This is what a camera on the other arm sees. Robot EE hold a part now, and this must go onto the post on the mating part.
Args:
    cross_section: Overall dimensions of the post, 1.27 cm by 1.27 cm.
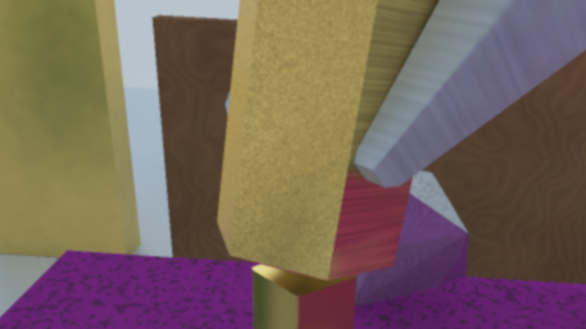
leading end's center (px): [303, 244]
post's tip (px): [304, 271]
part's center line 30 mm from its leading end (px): [335, 42]
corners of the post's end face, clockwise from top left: [249, 267], [310, 249], [359, 275], [297, 297]
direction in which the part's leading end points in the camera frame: [-0.17, 0.89, 0.42]
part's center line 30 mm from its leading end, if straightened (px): [307, 40]
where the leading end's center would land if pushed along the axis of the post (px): [302, 276]

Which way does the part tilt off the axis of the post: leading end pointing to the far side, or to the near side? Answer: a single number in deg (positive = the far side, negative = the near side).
-4

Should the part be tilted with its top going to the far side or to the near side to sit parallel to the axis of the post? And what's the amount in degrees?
near side, 4 deg

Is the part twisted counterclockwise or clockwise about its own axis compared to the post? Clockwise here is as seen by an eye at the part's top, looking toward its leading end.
counterclockwise

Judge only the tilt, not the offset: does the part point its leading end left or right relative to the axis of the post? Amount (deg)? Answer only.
left, 8 deg

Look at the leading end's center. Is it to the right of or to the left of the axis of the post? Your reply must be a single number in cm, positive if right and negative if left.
-0.03

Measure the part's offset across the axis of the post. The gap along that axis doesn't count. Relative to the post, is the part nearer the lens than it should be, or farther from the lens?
Nearer

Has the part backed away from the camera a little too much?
No
